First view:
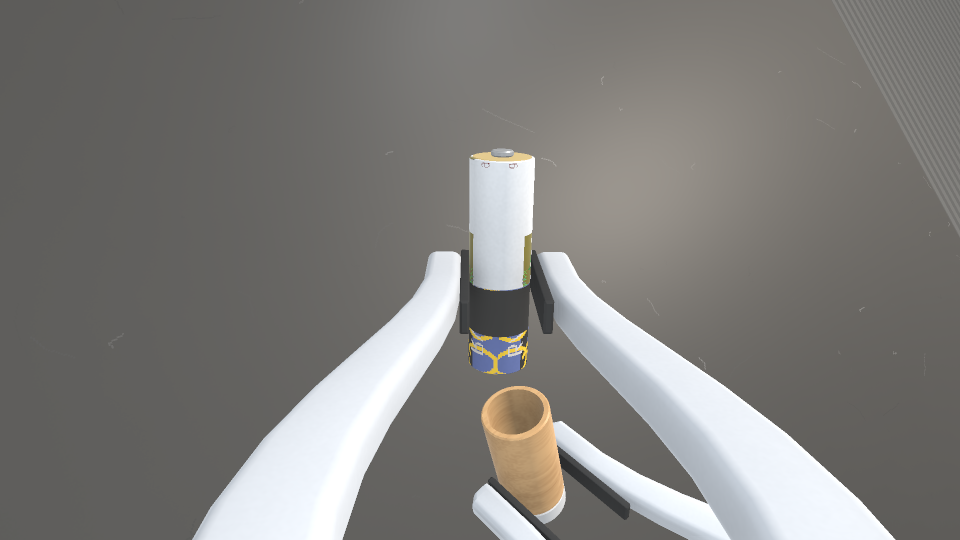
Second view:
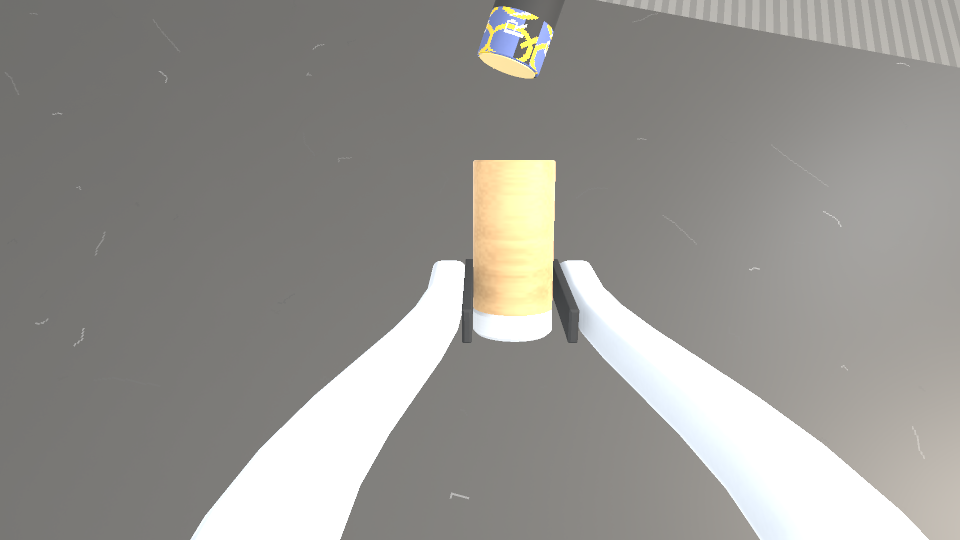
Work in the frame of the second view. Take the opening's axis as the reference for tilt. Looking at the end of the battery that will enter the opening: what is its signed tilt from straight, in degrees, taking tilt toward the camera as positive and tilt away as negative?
6°
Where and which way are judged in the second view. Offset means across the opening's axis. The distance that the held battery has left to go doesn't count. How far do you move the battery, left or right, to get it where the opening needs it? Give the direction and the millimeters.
1.8 mm right
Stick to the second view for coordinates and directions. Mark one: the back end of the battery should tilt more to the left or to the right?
left
